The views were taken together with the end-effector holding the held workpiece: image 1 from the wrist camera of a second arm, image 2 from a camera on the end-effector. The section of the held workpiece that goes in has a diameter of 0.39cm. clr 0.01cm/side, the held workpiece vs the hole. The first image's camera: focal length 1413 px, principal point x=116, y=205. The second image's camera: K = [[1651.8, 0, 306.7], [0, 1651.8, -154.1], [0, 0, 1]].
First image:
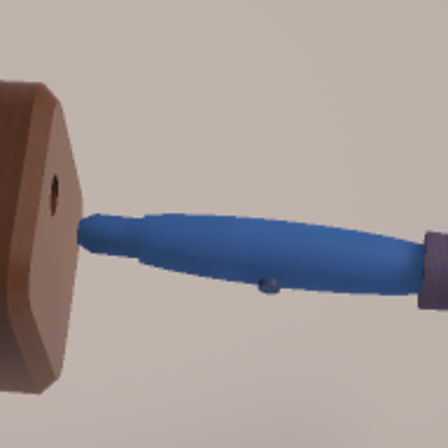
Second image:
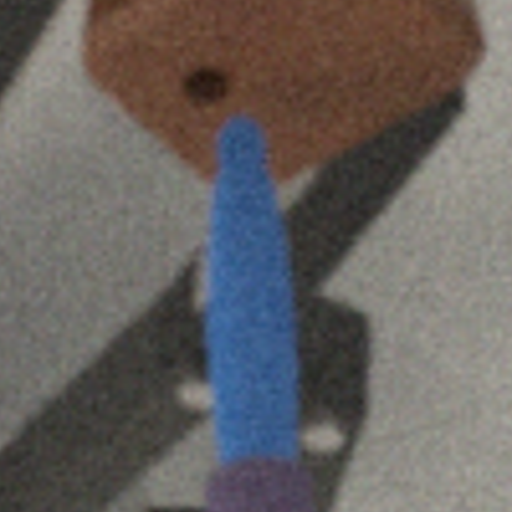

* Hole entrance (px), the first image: x=54, y=195
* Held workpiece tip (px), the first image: x=79, y=231
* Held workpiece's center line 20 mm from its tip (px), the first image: x=283, y=254
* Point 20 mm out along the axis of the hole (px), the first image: x=257, y=208
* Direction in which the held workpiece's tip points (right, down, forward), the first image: [-0.98, -0.10, 0.16]
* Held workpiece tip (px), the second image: x=240, y=126
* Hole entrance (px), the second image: x=206, y=86
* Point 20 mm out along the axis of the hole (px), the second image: x=207, y=270
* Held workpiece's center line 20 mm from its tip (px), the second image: x=250, y=324
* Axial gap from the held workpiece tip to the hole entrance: 0.0028 m
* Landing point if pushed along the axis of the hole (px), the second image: x=240, y=102
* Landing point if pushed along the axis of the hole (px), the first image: x=51, y=229
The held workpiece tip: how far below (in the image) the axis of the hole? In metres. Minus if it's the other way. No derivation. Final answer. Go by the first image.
0.0034
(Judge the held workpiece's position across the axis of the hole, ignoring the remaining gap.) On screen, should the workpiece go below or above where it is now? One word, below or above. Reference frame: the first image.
above
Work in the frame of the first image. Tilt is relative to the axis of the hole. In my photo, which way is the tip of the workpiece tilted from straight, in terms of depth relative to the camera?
Away from the camera
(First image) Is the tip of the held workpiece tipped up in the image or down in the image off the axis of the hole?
Up
